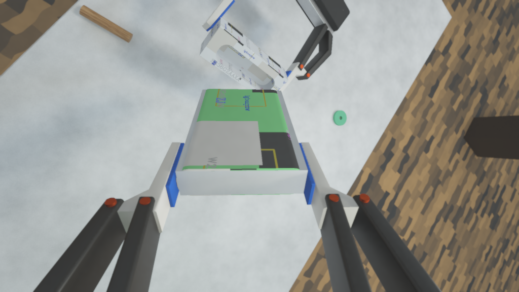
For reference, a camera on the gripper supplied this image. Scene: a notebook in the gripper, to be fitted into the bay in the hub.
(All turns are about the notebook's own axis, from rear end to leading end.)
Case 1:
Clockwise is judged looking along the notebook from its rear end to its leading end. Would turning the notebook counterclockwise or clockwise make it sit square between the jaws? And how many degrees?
0°
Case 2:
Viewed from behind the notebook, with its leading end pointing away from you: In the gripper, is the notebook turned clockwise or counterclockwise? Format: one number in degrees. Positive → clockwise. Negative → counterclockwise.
0
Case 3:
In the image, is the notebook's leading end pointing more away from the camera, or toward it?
away
